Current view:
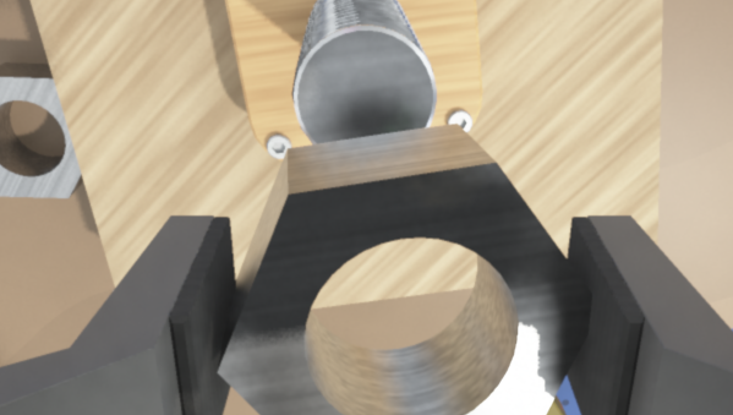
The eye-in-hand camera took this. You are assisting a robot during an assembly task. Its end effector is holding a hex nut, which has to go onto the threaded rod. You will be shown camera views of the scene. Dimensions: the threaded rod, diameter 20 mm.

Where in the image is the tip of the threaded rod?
(365, 99)
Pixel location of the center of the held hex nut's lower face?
(390, 270)
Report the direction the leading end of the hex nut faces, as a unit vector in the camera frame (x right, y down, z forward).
[-0.11, -0.33, 0.94]
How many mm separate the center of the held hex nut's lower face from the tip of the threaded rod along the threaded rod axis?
Hard to tell from nearly end-on: probably 20 to 32 mm. A side view would settle it.
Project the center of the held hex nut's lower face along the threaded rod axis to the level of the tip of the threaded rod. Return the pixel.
(381, 200)
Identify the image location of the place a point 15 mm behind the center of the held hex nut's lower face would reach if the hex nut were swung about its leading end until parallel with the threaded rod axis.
(398, 339)
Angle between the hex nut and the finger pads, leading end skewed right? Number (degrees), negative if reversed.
-7
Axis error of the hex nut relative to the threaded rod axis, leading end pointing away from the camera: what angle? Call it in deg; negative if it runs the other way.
3
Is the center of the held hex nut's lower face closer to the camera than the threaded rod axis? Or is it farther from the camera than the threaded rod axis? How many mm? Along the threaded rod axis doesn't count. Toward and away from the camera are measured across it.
Farther, 15 mm
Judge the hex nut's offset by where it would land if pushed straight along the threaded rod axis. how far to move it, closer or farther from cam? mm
closer, 15 mm
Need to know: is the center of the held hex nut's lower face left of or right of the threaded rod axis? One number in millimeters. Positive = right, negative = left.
1
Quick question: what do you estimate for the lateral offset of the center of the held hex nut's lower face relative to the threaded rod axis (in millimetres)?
15 mm
